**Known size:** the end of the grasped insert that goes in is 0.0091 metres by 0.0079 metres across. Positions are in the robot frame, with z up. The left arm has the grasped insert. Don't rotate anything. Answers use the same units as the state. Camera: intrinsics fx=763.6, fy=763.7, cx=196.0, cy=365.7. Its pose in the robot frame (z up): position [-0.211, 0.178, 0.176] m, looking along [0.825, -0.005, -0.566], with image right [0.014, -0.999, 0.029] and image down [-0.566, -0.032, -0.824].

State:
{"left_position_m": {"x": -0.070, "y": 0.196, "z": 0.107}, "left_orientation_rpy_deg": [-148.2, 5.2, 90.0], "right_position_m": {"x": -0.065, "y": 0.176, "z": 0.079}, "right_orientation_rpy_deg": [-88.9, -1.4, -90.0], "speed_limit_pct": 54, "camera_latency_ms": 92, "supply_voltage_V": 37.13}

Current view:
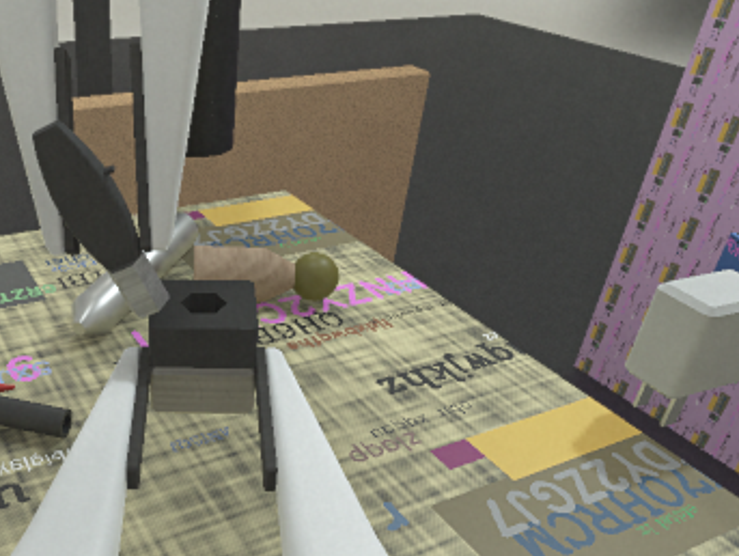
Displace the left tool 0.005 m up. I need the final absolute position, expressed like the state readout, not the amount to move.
{"x": -0.070, "y": 0.196, "z": 0.112}
